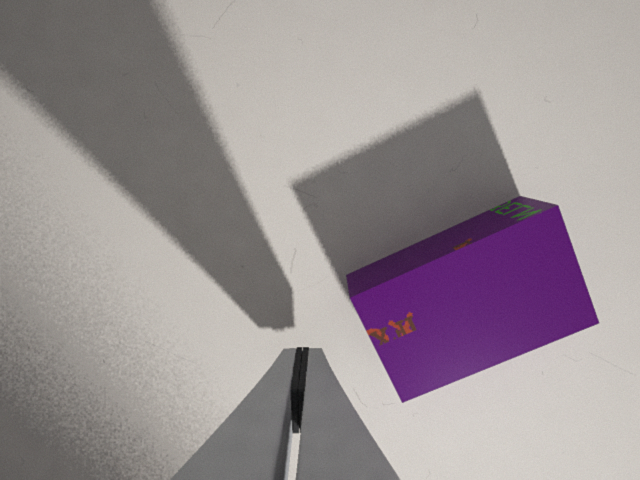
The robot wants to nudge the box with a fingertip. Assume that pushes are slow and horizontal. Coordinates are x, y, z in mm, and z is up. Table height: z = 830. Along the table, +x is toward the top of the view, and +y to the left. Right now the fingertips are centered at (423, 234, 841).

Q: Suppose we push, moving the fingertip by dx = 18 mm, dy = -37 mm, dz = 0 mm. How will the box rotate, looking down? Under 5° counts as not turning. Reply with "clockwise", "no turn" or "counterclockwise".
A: no turn
